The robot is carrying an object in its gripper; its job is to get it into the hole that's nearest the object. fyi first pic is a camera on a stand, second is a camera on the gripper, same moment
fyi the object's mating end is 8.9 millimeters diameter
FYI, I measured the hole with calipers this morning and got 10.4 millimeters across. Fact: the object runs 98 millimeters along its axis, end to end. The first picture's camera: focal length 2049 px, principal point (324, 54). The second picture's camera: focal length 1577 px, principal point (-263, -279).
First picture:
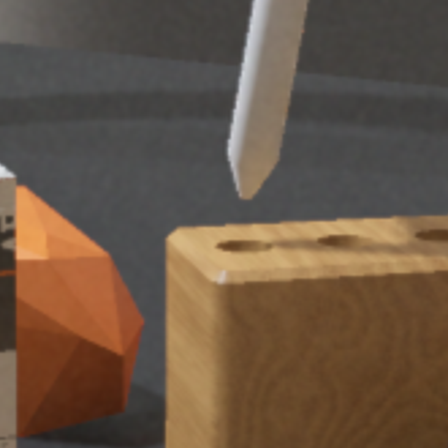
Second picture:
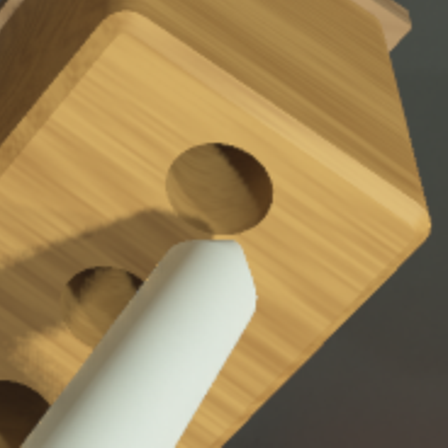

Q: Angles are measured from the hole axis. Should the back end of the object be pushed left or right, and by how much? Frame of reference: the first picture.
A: Left, 9°
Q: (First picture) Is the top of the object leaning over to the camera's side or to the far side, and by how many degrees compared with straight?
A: To the camera's side, 15 degrees.
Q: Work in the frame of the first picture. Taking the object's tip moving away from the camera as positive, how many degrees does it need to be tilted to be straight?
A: -15°
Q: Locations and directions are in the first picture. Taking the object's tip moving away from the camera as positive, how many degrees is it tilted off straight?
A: 15°
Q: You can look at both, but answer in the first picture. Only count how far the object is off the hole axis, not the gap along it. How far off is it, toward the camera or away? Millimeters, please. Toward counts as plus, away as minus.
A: -1.8 mm
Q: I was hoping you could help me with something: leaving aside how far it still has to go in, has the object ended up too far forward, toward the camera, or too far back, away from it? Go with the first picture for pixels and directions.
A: back
